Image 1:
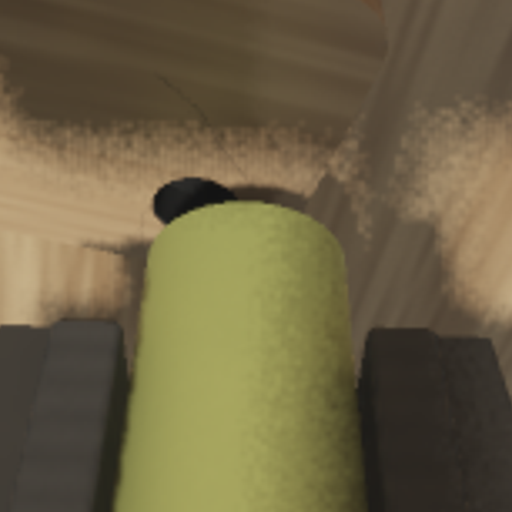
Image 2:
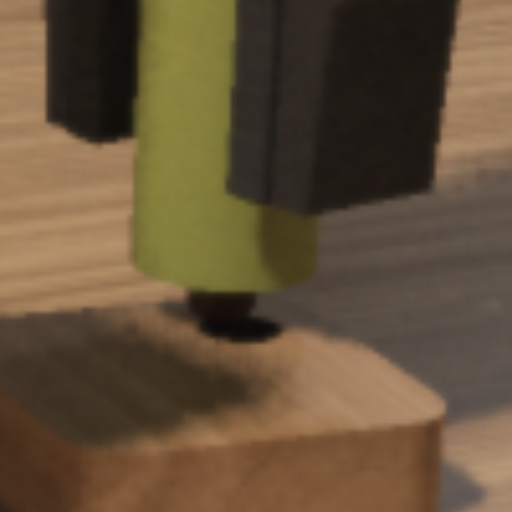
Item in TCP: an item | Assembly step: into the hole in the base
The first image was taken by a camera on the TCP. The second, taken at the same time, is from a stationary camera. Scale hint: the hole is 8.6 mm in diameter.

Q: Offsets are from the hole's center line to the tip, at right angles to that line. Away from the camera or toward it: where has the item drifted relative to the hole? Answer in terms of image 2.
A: Away from it

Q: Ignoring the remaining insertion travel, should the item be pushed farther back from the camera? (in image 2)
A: No.

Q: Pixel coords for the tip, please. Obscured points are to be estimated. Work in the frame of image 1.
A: (247, 222)

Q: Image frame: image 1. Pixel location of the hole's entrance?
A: (195, 207)

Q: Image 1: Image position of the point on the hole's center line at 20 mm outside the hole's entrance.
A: (177, 405)

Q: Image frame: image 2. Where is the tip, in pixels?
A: (220, 310)

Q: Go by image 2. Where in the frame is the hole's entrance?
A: (239, 329)

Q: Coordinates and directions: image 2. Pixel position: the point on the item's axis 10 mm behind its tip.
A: (225, 219)

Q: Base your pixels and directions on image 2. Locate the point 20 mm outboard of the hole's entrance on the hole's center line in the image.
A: (250, 143)

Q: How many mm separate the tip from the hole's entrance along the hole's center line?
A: 0.1 mm

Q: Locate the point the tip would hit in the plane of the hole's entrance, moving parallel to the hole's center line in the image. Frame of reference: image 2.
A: (220, 311)

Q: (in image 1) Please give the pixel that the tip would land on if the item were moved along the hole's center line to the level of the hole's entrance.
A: (247, 221)

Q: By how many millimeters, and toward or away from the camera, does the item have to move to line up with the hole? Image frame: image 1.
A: 1.9 mm toward the camera.
